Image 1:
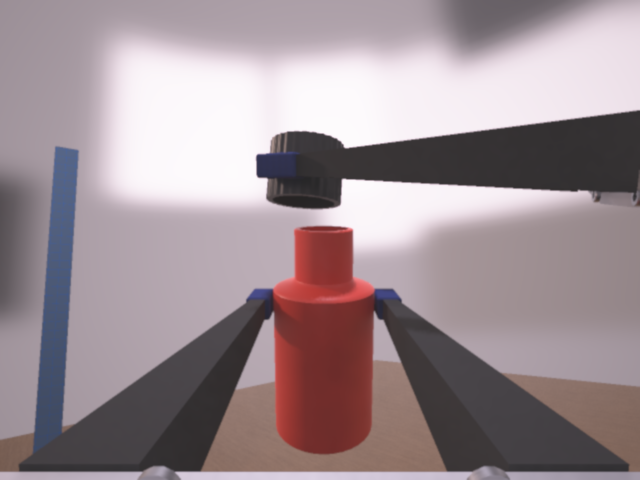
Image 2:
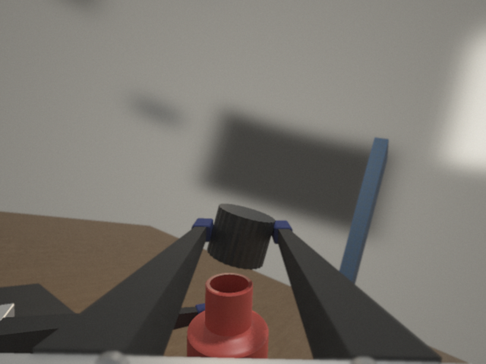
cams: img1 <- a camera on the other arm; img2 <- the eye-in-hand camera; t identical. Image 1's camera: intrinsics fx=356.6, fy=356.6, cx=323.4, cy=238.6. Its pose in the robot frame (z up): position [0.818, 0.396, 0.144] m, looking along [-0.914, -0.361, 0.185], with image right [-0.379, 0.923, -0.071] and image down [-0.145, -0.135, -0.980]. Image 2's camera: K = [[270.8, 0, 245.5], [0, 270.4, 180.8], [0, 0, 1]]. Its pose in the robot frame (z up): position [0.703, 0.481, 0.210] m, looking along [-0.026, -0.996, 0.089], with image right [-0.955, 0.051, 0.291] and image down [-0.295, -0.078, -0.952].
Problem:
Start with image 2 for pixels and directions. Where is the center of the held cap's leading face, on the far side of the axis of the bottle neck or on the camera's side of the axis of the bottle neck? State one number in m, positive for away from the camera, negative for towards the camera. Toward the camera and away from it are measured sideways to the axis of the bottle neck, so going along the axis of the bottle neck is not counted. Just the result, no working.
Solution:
+0.0096
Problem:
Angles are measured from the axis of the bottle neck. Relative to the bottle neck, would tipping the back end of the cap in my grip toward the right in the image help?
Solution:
No
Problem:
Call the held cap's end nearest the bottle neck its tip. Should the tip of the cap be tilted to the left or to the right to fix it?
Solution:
The tip should be tilted to the right.
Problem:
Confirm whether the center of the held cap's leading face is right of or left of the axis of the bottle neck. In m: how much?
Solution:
right, 0.0026 m
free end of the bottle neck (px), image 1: (323, 228)
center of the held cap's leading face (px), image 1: (303, 202)
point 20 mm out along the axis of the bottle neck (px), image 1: (323, 175)
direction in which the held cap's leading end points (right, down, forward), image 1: [-0.07, 0.99, -0.10]
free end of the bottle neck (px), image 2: (229, 282)
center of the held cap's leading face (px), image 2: (235, 256)
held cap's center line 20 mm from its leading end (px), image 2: (245, 219)
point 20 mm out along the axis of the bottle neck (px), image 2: (230, 242)
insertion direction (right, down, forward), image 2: [-0.03, 0.99, 0.10]
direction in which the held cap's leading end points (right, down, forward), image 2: [-0.27, 0.96, 0.07]
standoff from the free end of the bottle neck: 0.0098 m
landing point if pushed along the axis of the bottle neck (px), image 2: (234, 274)
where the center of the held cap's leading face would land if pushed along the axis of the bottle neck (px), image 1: (303, 226)
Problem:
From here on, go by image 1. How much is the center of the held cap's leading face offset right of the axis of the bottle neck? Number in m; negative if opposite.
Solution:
-0.0079
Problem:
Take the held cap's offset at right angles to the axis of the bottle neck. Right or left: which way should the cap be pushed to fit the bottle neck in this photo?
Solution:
It should be pushed to the right.
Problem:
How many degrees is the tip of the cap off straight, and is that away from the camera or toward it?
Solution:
13°, toward the camera
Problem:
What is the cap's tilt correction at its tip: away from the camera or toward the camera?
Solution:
The tip needs 13° away from the camera.
